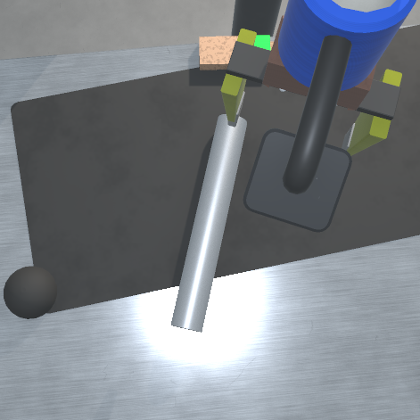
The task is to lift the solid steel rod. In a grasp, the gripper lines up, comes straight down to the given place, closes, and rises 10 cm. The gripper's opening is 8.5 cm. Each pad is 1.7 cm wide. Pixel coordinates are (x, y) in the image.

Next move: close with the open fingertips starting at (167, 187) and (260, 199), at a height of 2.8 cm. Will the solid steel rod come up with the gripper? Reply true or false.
false
